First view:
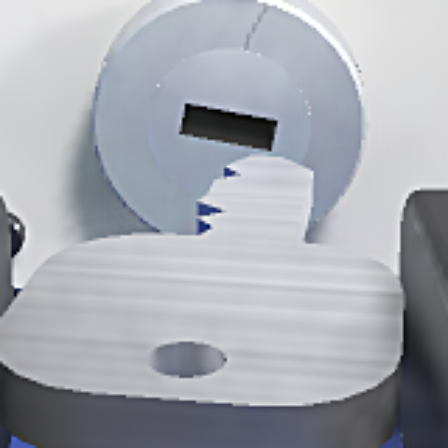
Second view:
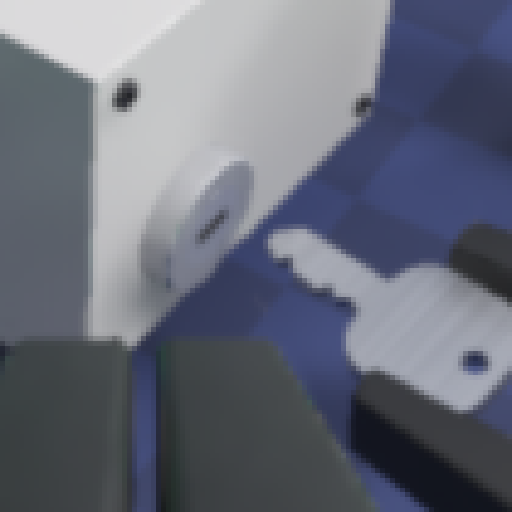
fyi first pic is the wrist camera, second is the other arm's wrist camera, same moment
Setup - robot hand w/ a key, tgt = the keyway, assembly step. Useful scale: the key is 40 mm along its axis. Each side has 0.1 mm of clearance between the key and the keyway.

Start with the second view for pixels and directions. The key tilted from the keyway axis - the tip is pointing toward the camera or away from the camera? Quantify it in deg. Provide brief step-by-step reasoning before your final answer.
If it were straight, the key would be seen about 71° from end-on
It's seen about 64° from end-on
Its tail end leans 71 - 64 = 7° toward the camera, so its tip points away from the camera
Answer: away, 7 degrees

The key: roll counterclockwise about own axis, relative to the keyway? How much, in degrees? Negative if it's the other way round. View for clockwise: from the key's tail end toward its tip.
11

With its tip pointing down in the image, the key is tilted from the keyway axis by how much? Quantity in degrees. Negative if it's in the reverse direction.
-4

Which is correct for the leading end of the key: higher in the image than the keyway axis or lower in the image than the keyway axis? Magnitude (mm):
higher, 2.5 mm

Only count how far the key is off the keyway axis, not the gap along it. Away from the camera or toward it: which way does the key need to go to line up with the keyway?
toward

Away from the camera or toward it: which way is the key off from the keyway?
away

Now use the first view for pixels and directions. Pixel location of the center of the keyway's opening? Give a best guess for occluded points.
[228, 127]

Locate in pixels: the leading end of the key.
[266, 172]

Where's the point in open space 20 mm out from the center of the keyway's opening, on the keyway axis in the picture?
[223, 230]

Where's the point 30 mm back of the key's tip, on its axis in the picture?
[204, 343]

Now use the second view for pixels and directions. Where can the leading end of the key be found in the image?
[274, 240]

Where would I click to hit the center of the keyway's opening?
[212, 226]

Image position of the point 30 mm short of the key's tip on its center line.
[440, 347]

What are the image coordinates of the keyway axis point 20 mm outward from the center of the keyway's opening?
[327, 288]

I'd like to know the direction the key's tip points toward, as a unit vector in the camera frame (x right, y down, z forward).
[-0.71, -0.47, 0.52]

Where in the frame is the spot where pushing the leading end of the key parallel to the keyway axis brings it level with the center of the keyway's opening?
[223, 213]

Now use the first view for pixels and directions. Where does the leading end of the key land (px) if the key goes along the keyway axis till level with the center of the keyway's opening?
[265, 130]
